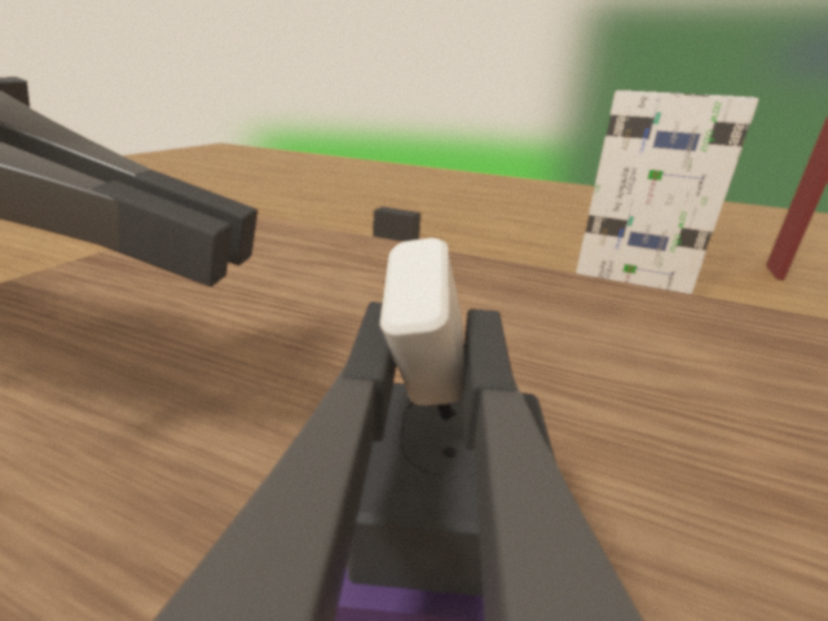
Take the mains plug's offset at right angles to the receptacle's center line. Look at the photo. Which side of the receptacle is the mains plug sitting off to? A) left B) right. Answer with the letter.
A
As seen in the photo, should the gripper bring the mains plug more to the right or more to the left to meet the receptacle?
It should bring it more to the right.
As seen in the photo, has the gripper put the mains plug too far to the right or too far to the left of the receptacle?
It has put it too far to the left.
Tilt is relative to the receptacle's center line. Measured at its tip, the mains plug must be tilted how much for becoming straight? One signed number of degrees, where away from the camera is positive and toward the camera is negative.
-21°
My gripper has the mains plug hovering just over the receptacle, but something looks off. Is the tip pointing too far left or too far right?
Too far right.
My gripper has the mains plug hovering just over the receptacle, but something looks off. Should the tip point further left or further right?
Further left.
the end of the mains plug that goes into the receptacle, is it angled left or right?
right
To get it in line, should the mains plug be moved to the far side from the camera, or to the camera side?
To the camera side, 11.2 mm.
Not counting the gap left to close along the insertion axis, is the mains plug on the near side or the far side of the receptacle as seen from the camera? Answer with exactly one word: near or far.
far
